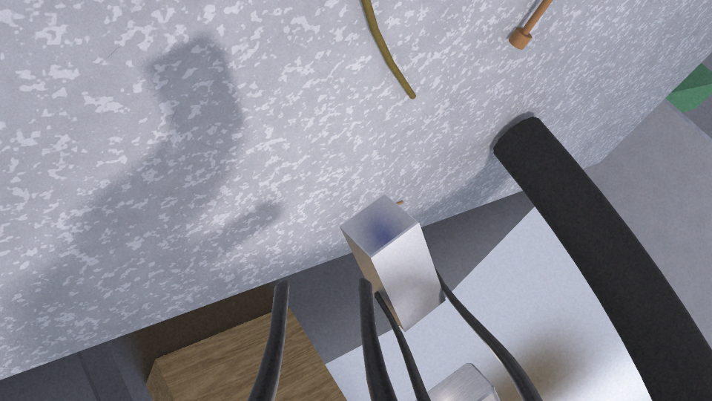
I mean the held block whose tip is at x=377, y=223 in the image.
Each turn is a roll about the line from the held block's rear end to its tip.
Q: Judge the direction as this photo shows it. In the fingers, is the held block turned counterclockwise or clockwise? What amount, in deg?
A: 5° counterclockwise
